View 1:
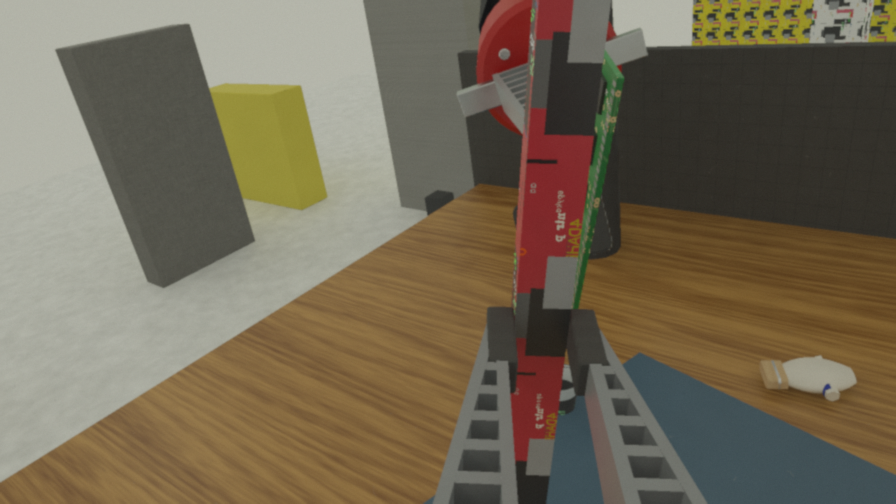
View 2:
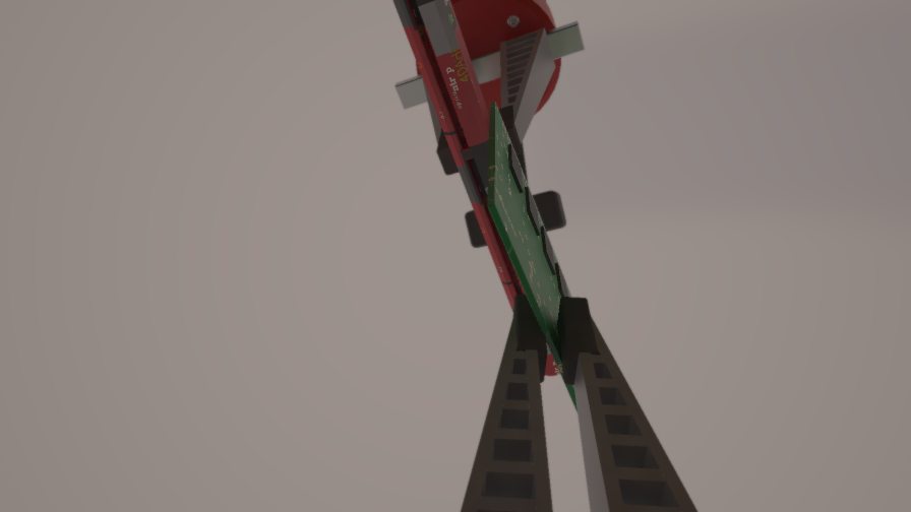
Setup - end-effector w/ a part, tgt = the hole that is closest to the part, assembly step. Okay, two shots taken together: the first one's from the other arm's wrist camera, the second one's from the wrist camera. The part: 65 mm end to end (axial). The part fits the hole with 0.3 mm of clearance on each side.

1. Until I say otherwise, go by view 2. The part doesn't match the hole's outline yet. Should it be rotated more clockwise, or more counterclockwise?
It should be rotated more clockwise.
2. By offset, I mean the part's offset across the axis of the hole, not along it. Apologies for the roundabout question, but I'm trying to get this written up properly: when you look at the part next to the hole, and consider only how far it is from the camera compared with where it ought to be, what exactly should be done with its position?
Move it farther from the camera
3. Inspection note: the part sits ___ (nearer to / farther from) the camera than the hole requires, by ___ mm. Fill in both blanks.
Nearer to, 21.4 mm
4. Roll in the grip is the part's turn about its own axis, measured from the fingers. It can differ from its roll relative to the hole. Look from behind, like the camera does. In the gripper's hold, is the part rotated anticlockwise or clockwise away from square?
It's rotated anticlockwise by 24 degrees.
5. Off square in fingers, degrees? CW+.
-24°
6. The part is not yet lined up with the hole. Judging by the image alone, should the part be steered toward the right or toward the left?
Toward the left
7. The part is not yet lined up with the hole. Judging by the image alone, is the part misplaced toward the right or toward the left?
Toward the right
